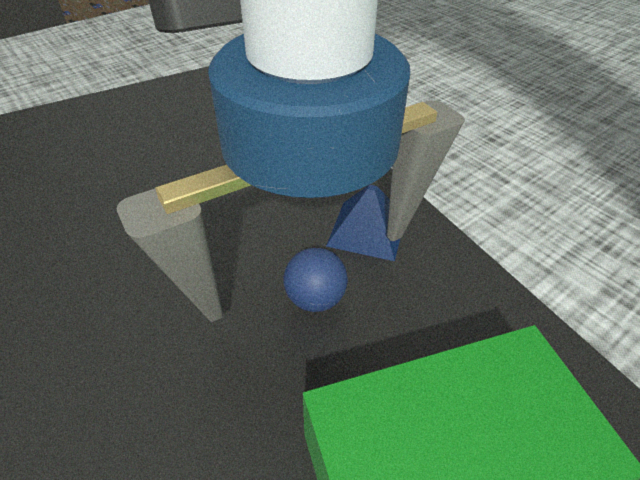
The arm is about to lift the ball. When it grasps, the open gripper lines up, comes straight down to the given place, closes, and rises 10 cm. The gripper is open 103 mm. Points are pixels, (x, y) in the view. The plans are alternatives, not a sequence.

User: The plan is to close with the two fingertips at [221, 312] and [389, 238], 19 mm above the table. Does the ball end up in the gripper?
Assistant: Yes.

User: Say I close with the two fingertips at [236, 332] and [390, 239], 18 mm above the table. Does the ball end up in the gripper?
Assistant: Yes

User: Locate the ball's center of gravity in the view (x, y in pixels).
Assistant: [315, 279]

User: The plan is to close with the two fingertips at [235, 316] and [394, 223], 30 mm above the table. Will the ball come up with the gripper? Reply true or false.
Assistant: false

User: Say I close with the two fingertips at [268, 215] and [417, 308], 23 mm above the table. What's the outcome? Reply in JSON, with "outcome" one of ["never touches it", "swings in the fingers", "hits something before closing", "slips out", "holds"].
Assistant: {"outcome": "slips out"}

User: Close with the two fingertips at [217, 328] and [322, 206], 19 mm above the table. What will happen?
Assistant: The fingers miss it, and close on air.

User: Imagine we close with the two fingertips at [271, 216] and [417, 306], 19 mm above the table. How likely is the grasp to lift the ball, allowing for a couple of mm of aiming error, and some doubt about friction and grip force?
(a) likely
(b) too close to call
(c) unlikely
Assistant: c

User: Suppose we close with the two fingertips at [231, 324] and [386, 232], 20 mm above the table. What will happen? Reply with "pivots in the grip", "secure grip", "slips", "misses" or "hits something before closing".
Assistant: secure grip

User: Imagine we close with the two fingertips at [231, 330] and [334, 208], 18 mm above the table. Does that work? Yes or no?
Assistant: No

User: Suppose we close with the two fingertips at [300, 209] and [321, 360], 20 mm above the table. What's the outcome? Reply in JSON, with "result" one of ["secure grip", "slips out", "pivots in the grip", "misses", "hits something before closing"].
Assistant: {"result": "secure grip"}
